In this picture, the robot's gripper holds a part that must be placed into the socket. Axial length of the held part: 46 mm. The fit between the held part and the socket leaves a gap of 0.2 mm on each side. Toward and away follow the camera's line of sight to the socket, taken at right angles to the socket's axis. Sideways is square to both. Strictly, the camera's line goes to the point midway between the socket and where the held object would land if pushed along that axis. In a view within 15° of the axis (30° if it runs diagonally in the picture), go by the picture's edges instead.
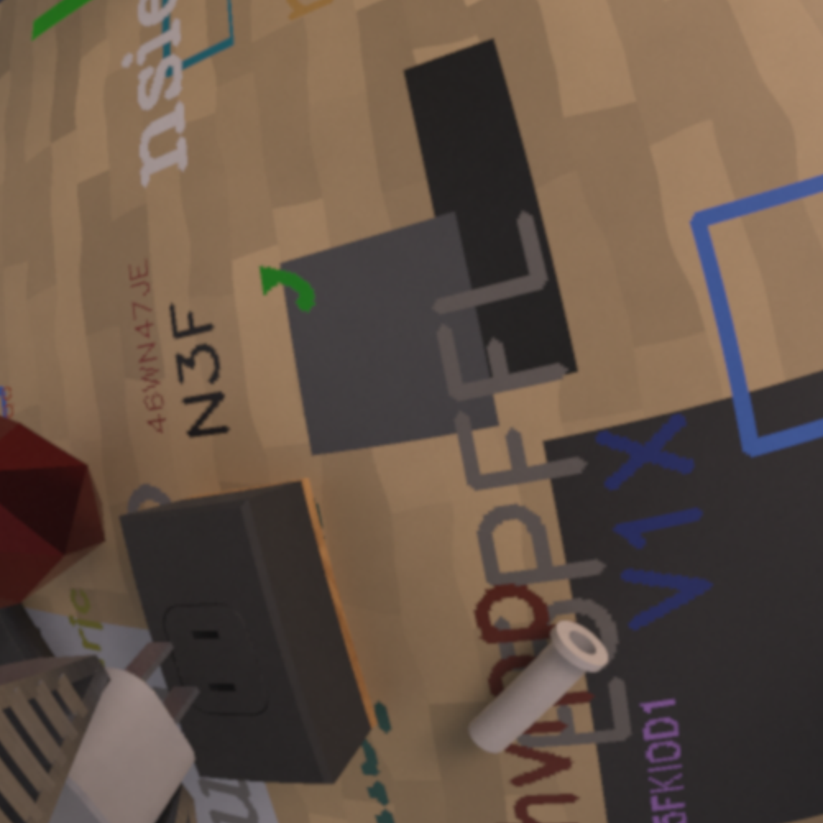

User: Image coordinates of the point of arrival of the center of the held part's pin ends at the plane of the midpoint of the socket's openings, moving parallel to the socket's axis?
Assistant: (182, 662)
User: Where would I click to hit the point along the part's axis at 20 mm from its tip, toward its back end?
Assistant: (129, 724)
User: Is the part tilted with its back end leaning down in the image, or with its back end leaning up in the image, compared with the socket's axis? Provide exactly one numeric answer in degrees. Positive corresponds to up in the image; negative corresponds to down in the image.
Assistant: -15
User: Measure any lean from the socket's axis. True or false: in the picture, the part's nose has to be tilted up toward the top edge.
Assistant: False
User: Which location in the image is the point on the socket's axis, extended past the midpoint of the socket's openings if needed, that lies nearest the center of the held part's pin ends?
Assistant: (206, 666)
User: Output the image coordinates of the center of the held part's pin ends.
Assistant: (174, 666)
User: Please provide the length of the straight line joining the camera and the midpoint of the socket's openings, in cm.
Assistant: 14.9 cm
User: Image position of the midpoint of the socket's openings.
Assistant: (213, 661)
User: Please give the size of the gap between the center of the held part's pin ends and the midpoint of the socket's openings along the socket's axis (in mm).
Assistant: 3
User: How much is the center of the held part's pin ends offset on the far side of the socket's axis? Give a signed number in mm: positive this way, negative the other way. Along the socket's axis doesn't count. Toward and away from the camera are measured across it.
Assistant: 8
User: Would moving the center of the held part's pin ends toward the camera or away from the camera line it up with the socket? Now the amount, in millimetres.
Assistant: 8 mm toward
